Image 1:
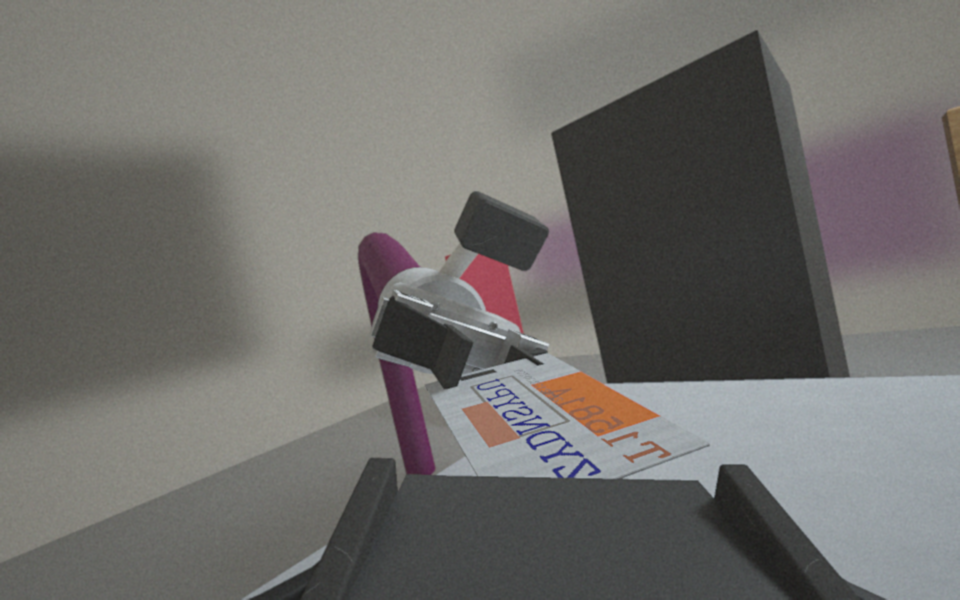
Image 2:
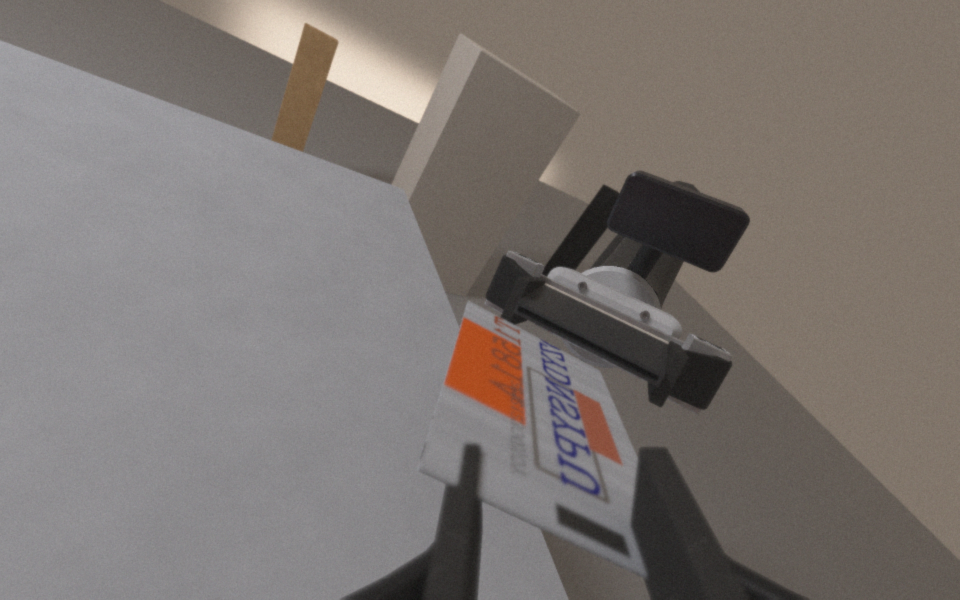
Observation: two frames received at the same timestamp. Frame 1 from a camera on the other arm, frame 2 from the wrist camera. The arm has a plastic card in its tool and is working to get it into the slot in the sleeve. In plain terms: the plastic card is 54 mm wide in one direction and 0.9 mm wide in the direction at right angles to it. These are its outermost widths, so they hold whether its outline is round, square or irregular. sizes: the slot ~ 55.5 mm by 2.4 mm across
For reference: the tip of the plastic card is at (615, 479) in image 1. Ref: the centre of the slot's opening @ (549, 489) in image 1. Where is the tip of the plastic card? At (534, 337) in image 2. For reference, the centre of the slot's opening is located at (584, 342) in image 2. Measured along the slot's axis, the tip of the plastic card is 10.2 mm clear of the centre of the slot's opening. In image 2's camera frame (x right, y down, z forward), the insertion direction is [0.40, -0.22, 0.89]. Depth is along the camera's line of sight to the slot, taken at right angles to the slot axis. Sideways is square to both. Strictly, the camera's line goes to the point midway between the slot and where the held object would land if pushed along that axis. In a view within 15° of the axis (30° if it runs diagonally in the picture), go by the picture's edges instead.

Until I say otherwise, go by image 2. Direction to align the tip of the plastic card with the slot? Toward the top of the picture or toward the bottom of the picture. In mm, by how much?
Down, 2.8 mm
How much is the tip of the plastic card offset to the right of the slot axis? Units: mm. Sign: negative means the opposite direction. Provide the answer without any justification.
-15.7
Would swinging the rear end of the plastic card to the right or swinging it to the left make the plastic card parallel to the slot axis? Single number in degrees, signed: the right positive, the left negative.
-21
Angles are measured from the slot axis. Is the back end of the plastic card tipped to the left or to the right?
right
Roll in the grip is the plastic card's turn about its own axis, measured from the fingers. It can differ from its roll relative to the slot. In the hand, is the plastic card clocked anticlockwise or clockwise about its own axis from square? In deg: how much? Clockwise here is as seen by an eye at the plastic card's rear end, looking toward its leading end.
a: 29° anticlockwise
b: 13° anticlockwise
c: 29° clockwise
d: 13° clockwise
c
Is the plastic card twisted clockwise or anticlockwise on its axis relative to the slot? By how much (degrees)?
Clockwise, 9°
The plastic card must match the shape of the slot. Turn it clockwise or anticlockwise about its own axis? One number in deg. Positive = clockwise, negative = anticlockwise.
-9
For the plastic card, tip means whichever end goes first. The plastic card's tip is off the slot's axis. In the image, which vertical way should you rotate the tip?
Down
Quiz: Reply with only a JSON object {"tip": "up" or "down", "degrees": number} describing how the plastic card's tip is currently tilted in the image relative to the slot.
{"tip": "up", "degrees": 4}
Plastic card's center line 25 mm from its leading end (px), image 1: (561, 432)
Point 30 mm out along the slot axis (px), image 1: (538, 430)
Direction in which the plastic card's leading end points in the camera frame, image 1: [0.33, 0.15, -0.93]
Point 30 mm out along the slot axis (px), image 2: (564, 371)
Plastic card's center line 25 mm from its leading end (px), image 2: (539, 369)
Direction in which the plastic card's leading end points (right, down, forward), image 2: [0.05, -0.31, 0.95]
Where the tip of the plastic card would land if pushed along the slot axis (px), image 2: (543, 329)
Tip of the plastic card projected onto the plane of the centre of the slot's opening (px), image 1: (628, 505)
